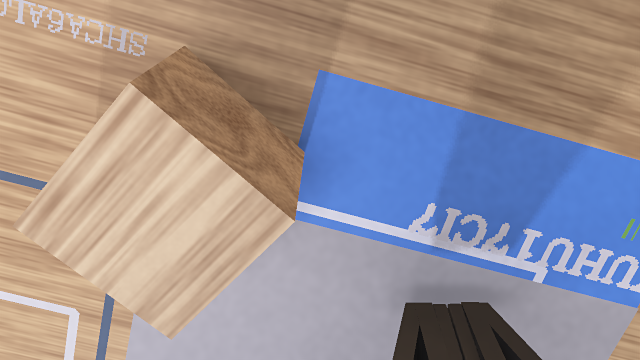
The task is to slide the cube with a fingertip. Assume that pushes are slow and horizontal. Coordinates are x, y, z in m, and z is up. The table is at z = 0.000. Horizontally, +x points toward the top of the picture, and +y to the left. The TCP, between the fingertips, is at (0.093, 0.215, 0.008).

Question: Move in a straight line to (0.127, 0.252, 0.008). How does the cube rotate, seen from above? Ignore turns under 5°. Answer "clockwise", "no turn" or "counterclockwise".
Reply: counterclockwise
